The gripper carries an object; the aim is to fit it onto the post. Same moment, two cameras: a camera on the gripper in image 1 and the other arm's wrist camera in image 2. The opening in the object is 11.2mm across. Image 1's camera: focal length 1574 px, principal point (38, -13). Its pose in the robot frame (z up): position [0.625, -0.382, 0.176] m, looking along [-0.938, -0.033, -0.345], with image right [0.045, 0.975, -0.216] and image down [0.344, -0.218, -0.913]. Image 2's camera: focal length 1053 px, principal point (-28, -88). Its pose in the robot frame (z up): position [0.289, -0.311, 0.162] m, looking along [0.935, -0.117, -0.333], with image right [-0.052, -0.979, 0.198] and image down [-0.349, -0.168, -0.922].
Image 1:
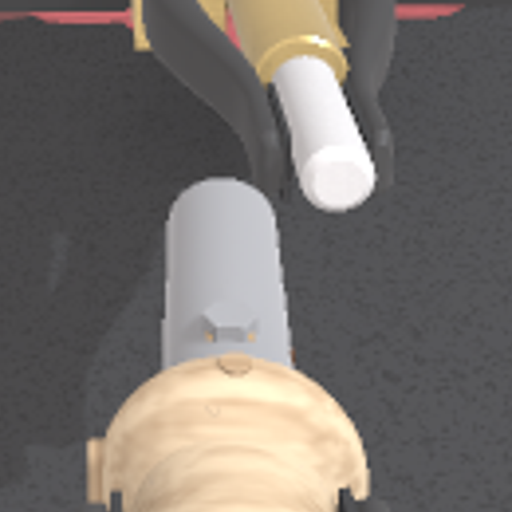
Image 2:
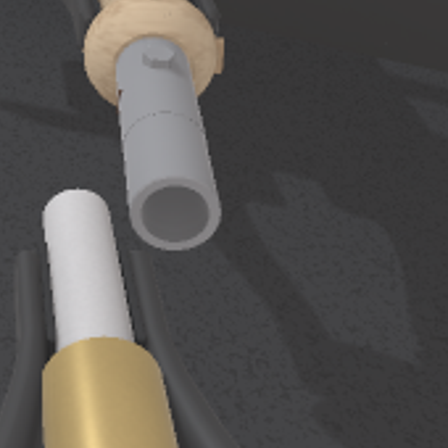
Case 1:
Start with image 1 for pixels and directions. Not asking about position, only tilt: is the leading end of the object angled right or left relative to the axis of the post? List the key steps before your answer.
Leading end at (221, 225)
50 mm back along its center line: (230, 447)
If it were straight, that would be at (268, 448)
The difference has a component of 35.6 px left
At about 9.17 px/mm, that's 35.6 / 9.17 = 3.9 mm
Its rear end leans asin(3.9 / 50) = 4° that way, so its leading end points right
So: Right

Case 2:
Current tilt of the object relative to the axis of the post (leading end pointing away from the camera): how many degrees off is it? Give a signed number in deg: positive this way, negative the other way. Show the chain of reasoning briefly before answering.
Leading end at (221, 225)
50 mm back along its center line: (230, 447)
If it were straight, that would be at (268, 448)
The difference has a component of 10.1 px closer to the camera
At about 7.7 px/mm, that's 10.1 / 7.7 = 1.3 mm
Its rear end leans asin(1.3 / 50) = 1° that way, so its leading end points farther from the camera
So: 1

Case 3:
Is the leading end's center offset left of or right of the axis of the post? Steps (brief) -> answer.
Leading end at (221, 225), post at (339, 183)
Gap along the axis ≈ 4.6 mm
Pushed straight on, it lands at (218, 209)
Its miss has a component of 124.1 px left
Scale that way ≈ 7.13 px/mm
Offset = 124.1 / 7.13 = 17.4 mm
So: Left
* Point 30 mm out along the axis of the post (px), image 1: (382, 296)
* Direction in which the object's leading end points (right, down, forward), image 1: [0.09, -0.34, 0.94]
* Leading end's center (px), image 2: (175, 214)
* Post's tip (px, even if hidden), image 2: (75, 211)
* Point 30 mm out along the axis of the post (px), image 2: (60, 111)
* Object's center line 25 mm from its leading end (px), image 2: (162, 131)
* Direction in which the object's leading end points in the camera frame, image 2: [-0.08, 0.35, -0.93]
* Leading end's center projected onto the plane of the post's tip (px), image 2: (180, 231)
